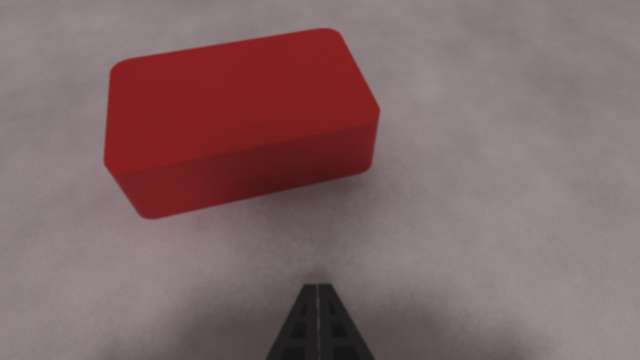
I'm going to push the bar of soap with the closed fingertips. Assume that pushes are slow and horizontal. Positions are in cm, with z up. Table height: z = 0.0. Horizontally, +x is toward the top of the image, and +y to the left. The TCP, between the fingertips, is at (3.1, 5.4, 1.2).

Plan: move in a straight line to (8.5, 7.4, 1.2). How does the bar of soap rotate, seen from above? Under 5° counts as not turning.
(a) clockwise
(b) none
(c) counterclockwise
b

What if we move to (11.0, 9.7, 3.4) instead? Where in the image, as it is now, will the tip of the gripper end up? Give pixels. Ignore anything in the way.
(191, 46)

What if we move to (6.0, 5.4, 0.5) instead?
(318, 217)
